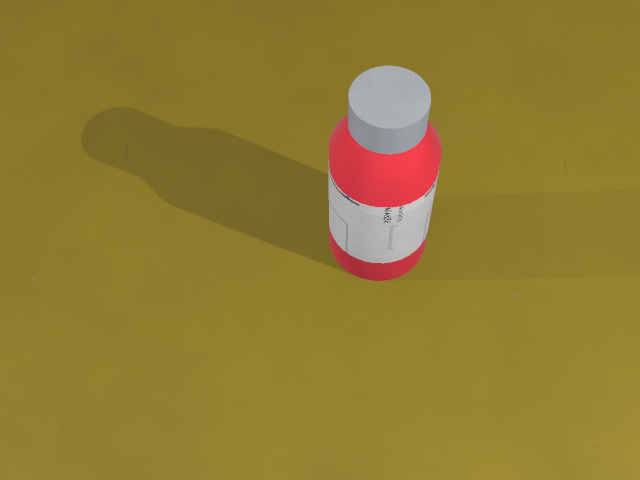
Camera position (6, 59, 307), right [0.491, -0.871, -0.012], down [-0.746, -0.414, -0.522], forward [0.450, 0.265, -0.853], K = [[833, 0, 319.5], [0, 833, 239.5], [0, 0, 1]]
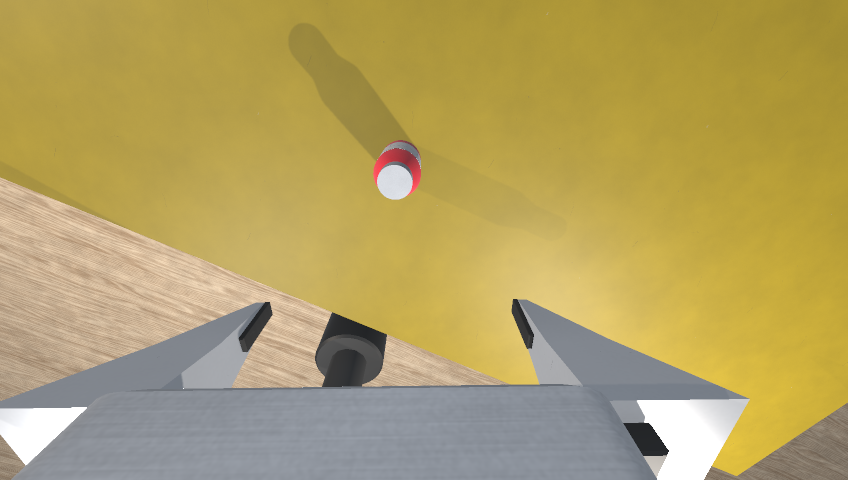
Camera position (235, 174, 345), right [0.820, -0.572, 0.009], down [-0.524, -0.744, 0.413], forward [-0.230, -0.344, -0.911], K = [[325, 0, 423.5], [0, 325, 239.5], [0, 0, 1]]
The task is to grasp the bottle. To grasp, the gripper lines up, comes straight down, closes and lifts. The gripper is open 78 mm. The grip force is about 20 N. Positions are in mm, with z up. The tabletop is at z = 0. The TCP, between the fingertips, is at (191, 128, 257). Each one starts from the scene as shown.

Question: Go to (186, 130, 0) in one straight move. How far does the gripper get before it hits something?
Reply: About 213 mm

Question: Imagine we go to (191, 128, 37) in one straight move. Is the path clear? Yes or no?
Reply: No

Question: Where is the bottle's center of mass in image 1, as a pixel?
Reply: (381, 184)

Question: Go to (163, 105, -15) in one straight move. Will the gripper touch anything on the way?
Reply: Yes.

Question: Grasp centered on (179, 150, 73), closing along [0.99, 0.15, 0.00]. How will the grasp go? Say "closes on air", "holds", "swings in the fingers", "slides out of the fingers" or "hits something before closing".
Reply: slides out of the fingers

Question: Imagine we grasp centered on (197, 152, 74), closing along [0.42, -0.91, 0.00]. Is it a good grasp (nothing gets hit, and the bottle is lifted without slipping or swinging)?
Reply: No.

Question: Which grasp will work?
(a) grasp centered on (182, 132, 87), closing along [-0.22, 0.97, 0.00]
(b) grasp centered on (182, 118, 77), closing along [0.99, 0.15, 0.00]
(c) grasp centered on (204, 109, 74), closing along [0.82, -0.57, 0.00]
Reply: (a)

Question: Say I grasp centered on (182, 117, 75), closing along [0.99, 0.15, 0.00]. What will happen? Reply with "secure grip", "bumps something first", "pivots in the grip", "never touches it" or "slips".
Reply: slips

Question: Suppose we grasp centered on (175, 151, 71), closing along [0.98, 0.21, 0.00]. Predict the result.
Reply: A finger catches its edge, and pushes it aside.

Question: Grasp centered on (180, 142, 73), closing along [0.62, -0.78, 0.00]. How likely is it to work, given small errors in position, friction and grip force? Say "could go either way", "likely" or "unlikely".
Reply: could go either way
